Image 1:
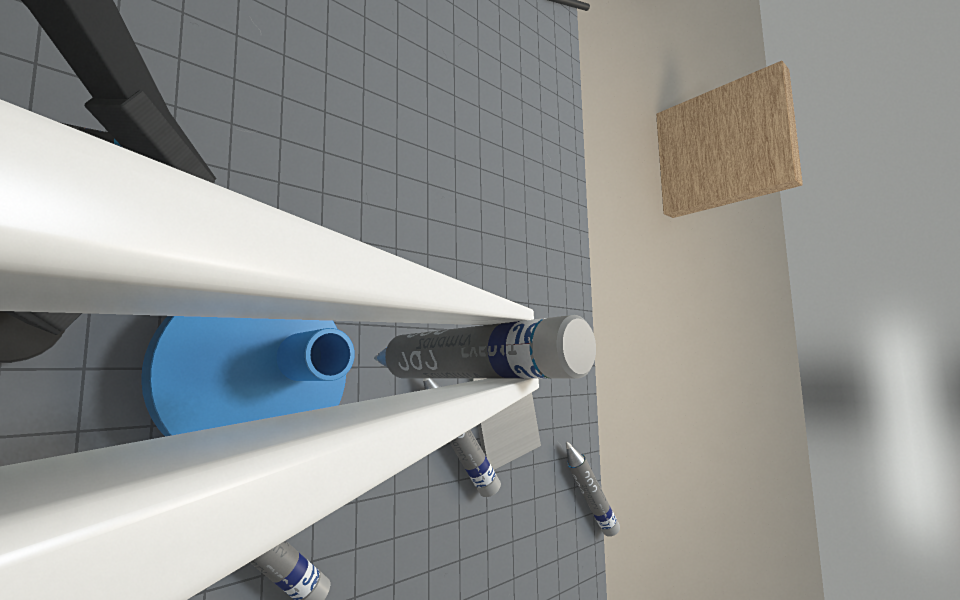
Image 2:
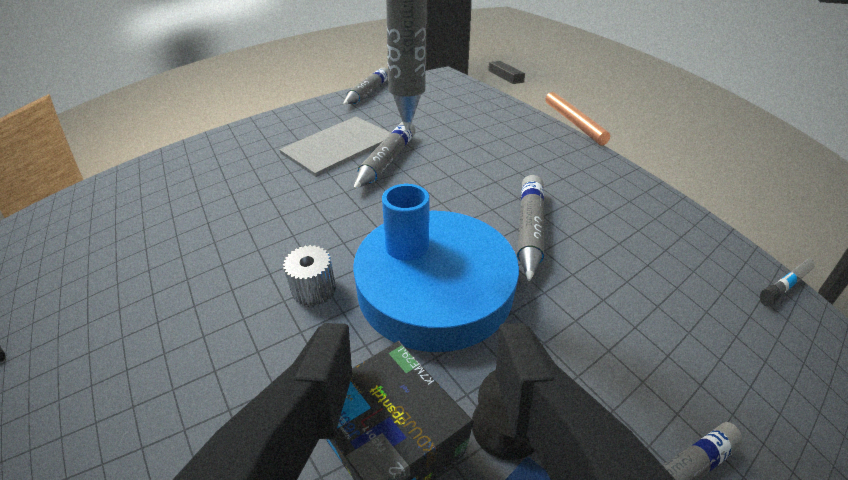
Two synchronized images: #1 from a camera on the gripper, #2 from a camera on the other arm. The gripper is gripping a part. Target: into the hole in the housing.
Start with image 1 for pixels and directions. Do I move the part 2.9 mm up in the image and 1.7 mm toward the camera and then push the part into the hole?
Yes. It's already straight, so go ahead.
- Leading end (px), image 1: (375, 358)
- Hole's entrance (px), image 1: (330, 354)
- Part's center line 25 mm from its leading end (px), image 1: (414, 355)
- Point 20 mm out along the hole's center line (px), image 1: (353, 352)
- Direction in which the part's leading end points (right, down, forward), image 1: [-0.68, 0.11, 0.73]
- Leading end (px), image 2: (407, 129)
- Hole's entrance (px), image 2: (405, 196)
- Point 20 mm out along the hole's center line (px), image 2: (404, 160)
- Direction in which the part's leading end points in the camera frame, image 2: [-0.01, 0.75, 0.66]
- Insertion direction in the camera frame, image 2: [-0.01, 0.75, 0.66]
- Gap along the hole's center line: 33.7 mm
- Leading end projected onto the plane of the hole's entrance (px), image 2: (408, 192)
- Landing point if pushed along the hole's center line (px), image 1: (334, 360)
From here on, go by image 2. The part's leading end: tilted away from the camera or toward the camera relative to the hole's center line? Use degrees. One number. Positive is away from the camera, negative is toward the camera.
0
